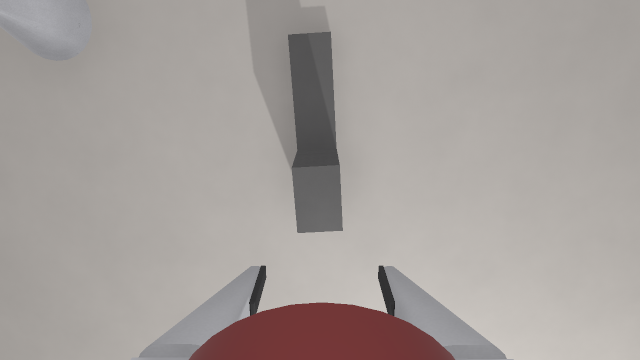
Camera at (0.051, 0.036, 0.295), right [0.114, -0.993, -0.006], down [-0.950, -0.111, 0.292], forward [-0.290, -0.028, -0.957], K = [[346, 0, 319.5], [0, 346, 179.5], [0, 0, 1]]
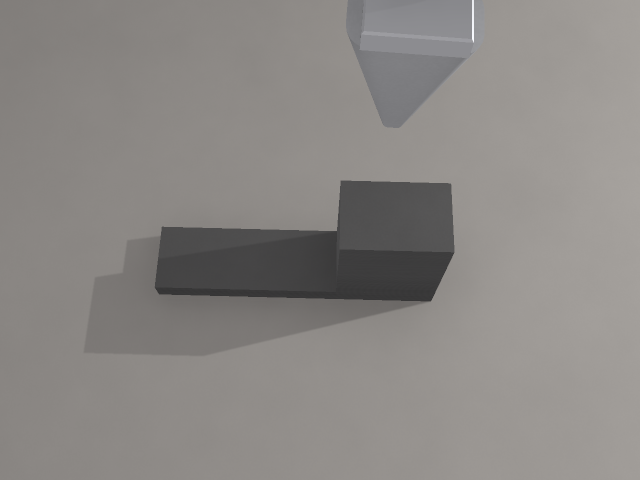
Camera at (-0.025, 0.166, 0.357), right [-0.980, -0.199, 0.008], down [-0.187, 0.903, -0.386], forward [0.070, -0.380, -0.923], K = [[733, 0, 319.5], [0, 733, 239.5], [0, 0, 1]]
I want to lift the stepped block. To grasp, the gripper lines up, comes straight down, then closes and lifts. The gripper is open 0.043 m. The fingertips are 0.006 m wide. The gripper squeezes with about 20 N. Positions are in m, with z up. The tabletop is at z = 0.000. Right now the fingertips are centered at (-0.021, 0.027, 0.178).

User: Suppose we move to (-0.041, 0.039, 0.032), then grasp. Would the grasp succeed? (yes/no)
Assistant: no

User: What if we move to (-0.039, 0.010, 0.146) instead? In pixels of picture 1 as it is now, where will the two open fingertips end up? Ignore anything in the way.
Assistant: (308, 270) and (396, 270)

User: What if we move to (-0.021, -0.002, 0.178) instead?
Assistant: (342, 279) and (453, 279)

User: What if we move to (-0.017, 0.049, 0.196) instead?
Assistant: (192, 284) and (322, 284)

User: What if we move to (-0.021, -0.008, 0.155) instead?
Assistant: (352, 251) and (447, 251)

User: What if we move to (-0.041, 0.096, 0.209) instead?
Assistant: (24, 358) and (162, 358)

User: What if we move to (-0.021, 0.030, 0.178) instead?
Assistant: (259, 270) and (371, 270)

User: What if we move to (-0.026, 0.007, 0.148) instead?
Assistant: (316, 248) and (407, 248)

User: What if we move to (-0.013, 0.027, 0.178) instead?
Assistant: (267, 253) and (381, 253)
